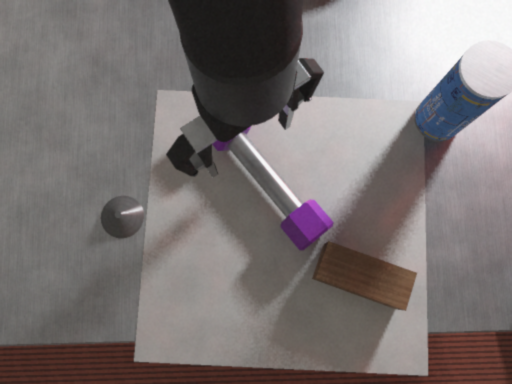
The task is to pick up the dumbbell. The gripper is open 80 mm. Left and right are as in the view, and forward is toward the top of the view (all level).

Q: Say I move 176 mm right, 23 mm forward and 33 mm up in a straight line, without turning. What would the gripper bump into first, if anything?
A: The can
